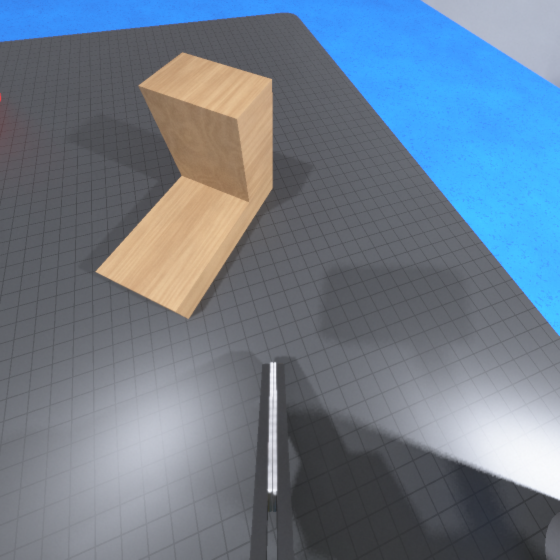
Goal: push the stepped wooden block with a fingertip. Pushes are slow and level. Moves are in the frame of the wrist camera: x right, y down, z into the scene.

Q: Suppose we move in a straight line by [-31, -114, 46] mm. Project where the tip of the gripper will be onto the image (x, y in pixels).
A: [229, 174]

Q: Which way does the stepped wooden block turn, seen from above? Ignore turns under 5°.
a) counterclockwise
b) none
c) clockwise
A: a
